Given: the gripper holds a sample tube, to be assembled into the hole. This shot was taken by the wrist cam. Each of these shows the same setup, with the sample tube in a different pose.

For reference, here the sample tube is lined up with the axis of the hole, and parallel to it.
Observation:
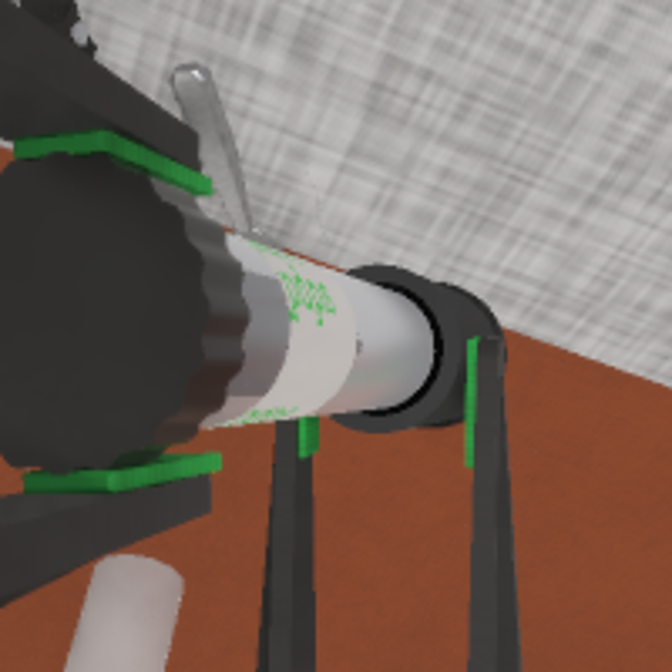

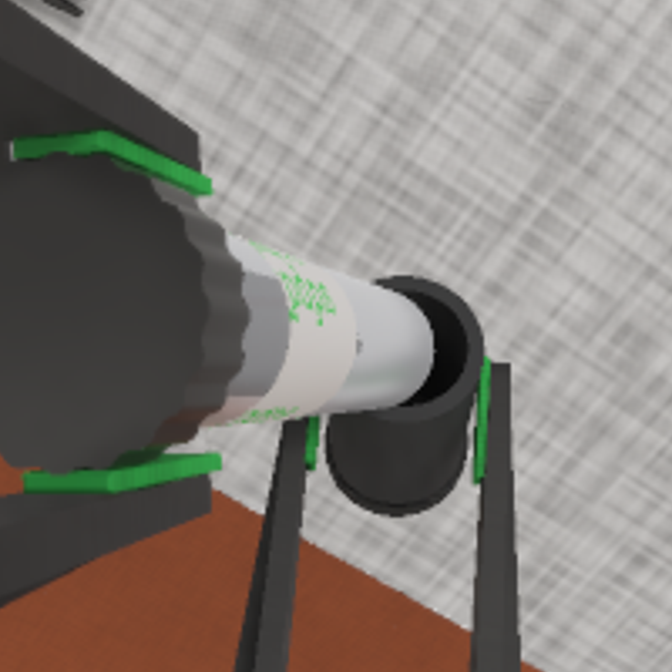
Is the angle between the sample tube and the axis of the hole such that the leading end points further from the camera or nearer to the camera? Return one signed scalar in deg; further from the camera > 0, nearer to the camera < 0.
+24
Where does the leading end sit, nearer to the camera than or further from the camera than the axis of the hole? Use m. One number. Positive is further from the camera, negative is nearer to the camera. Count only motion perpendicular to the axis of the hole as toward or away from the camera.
-0.005
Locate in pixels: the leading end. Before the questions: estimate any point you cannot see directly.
(376,348)
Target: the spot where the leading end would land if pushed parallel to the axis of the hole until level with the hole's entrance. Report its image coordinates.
(375,368)

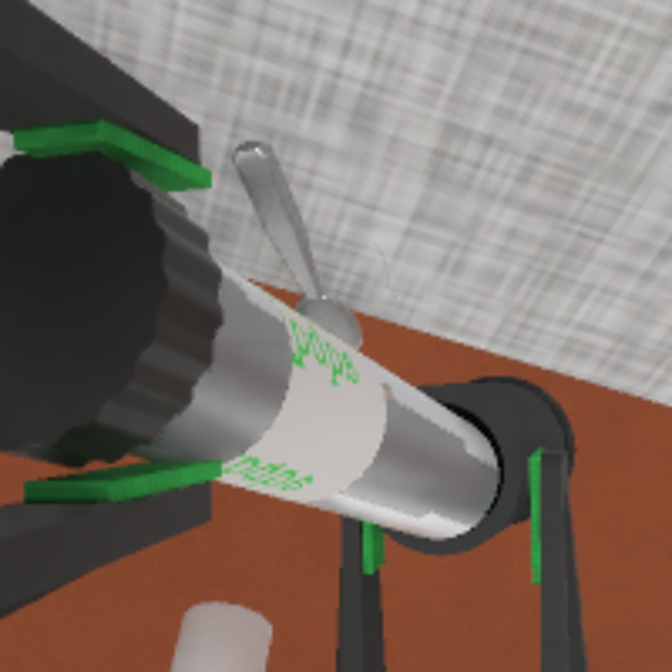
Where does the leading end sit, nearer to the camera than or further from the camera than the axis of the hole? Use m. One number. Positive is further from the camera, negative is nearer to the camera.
-0.001
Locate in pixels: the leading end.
(439,477)
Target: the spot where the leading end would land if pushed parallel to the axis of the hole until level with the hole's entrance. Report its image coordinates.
(446,475)

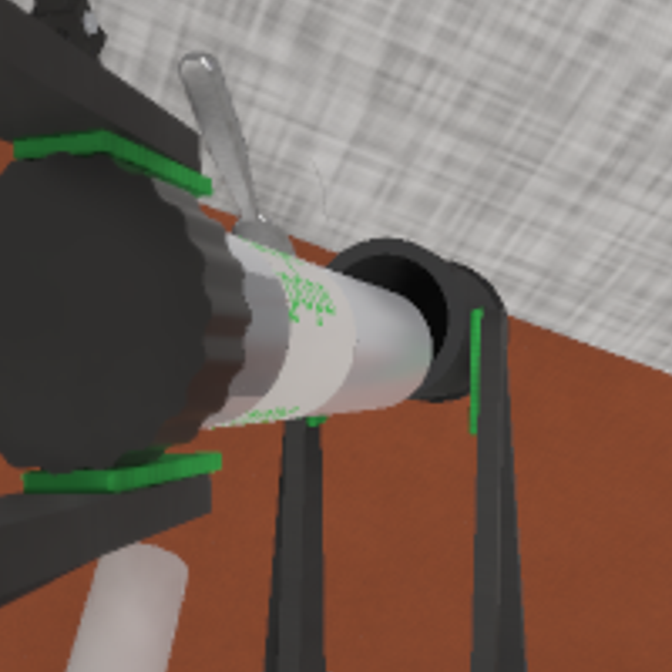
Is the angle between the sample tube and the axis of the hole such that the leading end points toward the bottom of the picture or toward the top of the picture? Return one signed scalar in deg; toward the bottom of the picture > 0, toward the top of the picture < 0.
0
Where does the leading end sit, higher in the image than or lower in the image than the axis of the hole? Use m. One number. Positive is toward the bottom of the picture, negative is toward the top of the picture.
+0.007
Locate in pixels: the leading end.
(374,349)
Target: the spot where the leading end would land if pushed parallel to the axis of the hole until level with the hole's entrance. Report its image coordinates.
(383,350)

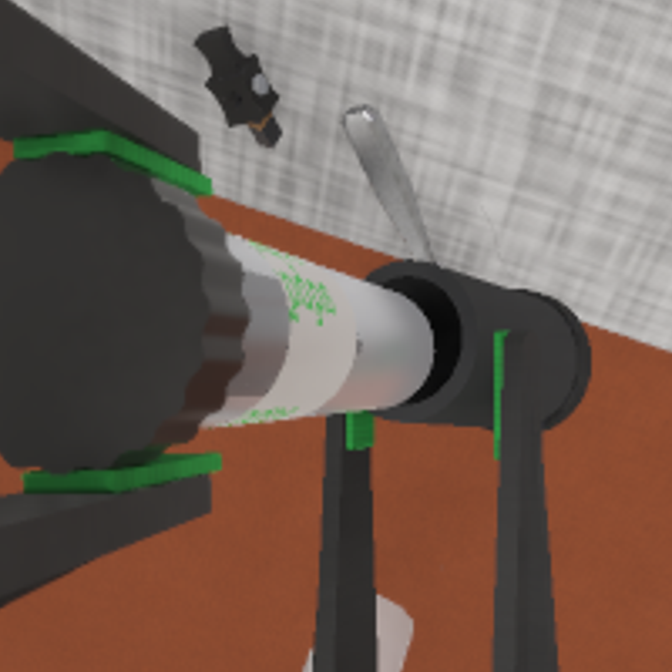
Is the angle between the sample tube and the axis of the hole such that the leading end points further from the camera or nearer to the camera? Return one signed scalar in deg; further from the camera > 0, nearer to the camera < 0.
+17
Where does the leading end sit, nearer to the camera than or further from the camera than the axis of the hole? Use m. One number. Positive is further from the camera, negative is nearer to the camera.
0.000
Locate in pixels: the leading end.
(376,348)
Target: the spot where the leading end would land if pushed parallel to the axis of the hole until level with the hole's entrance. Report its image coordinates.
(400,353)

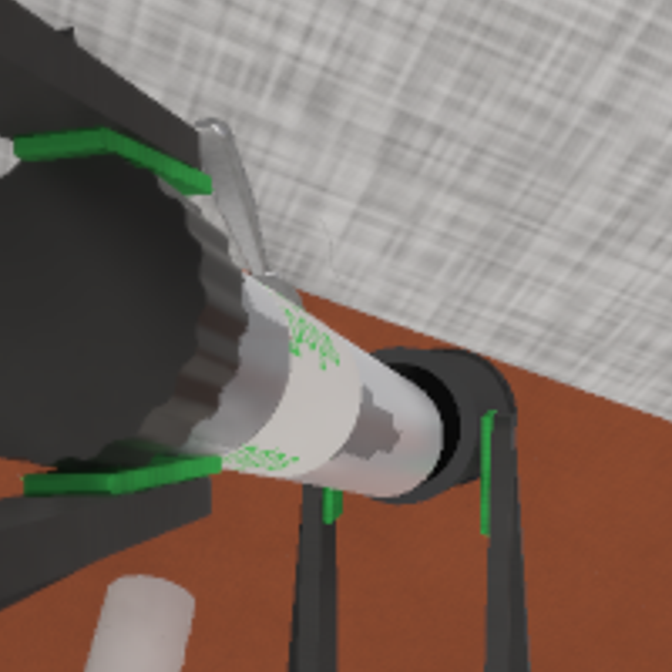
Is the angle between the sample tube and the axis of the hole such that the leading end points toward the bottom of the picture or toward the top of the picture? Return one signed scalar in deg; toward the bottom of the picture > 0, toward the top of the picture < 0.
+9
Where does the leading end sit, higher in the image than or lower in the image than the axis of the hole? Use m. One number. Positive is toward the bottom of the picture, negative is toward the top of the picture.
+0.001
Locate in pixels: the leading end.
(384,436)
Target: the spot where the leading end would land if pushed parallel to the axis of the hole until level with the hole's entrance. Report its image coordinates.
(403,432)

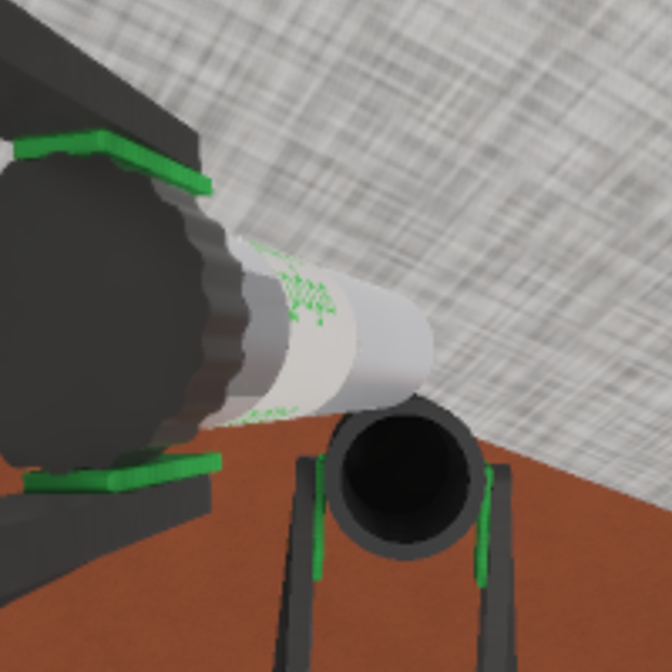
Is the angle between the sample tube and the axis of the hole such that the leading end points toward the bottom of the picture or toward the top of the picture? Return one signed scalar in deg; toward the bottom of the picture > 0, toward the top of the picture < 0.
-1
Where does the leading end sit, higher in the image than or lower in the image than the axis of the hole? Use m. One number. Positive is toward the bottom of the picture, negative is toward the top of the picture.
-0.027
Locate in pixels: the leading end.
(376,348)
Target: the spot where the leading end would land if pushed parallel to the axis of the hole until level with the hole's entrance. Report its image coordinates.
(375,350)

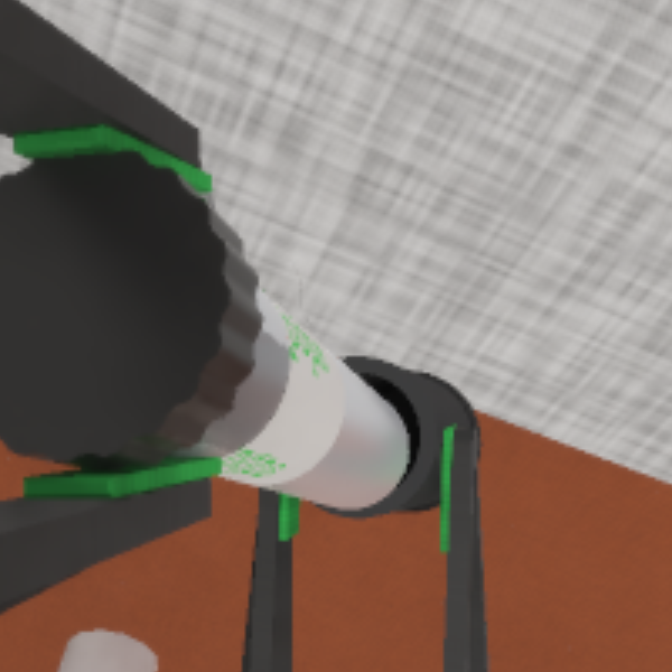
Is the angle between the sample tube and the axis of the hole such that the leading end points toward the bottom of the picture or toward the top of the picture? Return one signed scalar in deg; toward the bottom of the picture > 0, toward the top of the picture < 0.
+6
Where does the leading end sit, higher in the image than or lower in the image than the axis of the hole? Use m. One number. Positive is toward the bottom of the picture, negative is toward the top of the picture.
+0.003
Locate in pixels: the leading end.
(350,449)
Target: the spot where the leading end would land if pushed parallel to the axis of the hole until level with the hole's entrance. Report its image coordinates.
(362,450)
